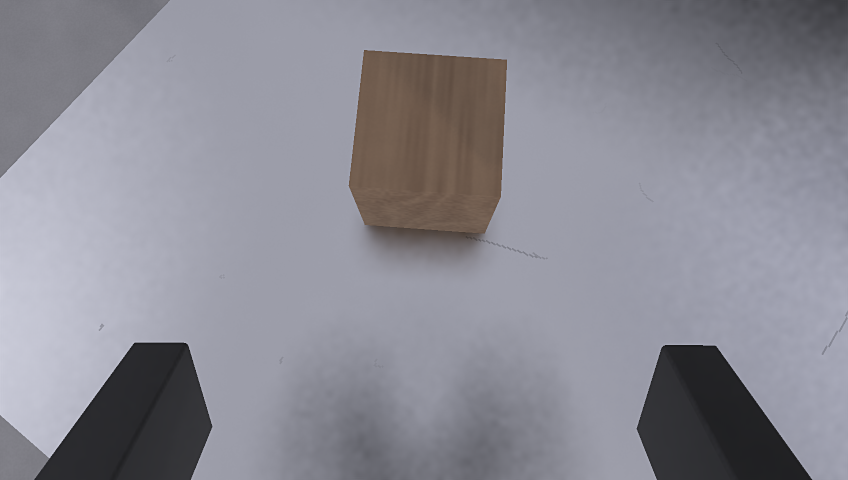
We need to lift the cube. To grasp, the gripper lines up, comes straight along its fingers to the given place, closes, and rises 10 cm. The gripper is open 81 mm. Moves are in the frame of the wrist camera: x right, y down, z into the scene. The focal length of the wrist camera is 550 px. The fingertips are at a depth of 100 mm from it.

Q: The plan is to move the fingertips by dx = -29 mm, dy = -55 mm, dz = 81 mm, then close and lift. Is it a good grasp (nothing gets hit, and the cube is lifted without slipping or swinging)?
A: No

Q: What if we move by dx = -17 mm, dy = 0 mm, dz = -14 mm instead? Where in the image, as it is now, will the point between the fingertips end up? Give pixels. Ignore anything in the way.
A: (317, 414)

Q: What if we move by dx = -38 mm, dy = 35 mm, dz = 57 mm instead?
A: (291, 455)

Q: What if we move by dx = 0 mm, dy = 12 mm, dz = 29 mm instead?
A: (424, 407)

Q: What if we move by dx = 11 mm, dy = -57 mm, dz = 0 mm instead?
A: (485, 76)

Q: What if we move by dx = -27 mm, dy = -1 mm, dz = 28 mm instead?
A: (308, 352)

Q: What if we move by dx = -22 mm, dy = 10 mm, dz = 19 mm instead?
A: (321, 411)
